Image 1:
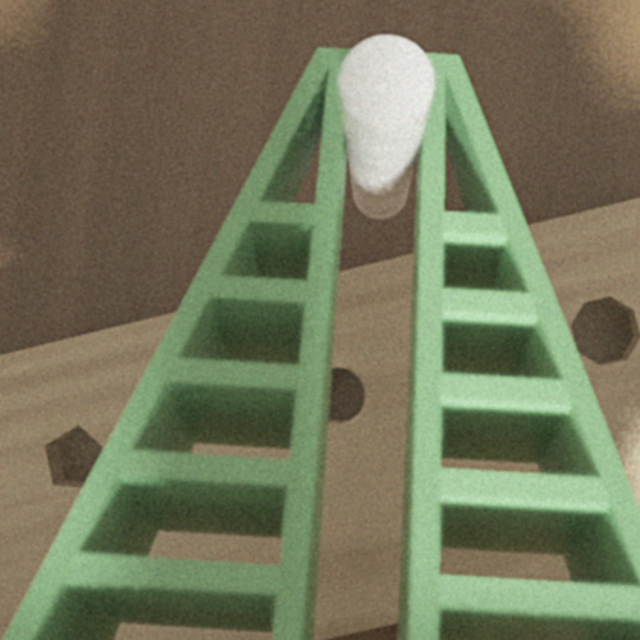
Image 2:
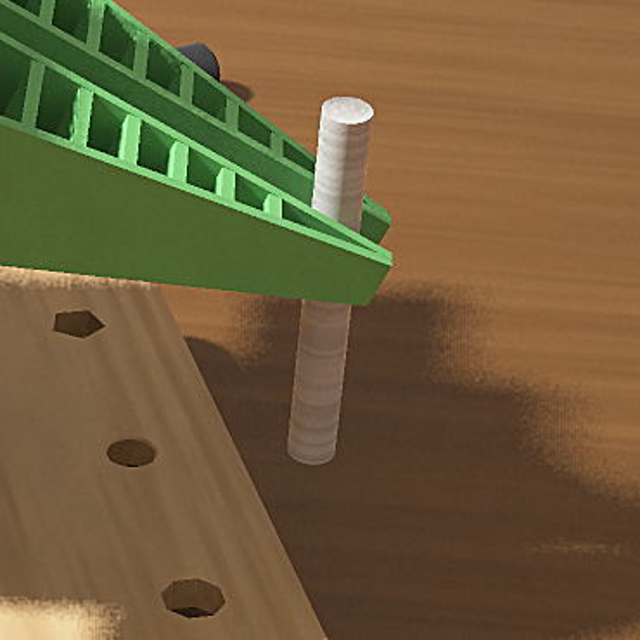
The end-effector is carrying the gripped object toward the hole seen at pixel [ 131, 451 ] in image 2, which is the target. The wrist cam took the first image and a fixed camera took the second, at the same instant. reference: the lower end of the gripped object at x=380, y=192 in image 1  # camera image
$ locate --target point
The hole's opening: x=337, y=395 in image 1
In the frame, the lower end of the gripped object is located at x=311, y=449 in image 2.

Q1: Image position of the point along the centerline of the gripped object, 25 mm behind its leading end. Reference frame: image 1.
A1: x=382, y=155
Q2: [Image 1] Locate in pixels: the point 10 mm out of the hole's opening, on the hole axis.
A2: x=328, y=400
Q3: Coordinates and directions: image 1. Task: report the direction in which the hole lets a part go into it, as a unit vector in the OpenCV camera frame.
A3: [0.07, 0.11, 0.99]
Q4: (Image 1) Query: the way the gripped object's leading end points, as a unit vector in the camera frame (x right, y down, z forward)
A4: [0.01, 0.11, 0.99]
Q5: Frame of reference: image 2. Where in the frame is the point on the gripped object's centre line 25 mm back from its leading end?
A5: x=327, y=297
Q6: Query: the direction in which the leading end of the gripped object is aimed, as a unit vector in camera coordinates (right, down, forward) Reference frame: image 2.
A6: [-0.07, 0.84, 0.54]
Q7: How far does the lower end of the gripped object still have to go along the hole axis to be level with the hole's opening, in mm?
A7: 5.2 mm
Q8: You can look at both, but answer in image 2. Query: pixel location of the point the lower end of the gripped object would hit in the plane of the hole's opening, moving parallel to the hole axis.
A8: x=307, y=481
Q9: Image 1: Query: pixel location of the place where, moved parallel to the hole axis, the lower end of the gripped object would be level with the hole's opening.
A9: x=382, y=198
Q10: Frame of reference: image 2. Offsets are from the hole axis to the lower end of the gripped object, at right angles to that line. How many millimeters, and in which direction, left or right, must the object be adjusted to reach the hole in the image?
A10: 24.2 mm, left
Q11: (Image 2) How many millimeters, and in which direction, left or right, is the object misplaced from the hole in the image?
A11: 24.2 mm, right
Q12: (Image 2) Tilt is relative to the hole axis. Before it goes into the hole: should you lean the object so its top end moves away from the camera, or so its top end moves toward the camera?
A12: away
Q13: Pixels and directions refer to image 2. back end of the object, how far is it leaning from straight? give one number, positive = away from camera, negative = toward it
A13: -4°
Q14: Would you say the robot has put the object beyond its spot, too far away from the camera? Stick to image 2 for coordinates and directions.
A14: No
